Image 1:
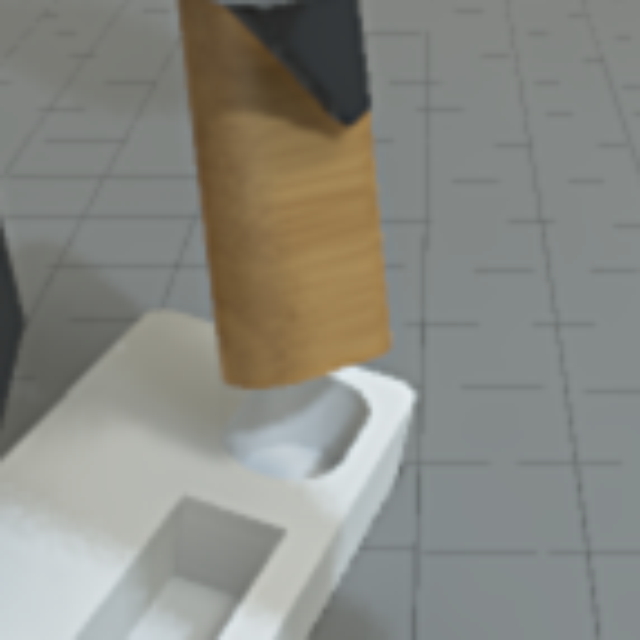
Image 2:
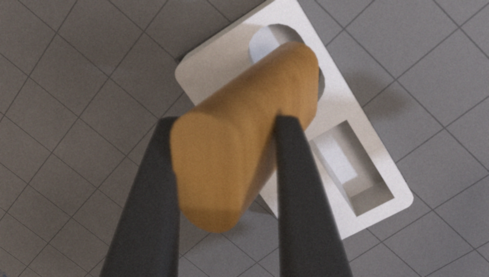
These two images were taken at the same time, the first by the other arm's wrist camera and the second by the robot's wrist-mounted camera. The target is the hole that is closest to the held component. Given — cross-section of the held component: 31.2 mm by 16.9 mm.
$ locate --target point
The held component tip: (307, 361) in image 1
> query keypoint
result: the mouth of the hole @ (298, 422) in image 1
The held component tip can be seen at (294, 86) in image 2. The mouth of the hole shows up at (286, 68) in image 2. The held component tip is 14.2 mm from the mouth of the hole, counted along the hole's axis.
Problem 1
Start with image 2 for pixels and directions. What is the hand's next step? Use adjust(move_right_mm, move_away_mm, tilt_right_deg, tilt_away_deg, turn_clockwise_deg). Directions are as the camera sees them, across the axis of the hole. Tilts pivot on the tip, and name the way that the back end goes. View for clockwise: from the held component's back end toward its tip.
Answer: adjust(-1.8, -2.7, 20, 1, -33)
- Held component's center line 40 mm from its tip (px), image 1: (282, 121)
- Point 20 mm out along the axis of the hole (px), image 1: (316, 321)
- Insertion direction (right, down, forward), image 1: [-0.15, 0.84, 0.52]
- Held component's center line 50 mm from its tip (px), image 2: (234, 146)
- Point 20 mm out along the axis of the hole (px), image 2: (288, 84)
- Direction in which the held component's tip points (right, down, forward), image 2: [0.39, -0.40, 0.83]
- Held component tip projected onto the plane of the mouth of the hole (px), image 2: (292, 75)
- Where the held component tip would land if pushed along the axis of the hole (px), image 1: (295, 432)
